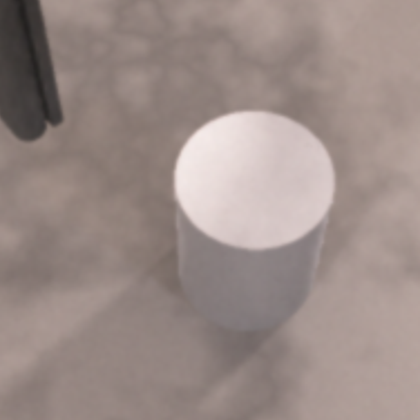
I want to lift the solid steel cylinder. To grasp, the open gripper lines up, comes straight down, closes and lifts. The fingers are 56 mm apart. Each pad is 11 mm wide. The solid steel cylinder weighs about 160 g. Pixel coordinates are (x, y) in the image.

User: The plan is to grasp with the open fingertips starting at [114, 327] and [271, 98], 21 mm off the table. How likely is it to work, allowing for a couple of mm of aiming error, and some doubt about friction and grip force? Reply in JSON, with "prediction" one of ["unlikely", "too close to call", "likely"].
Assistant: {"prediction": "too close to call"}
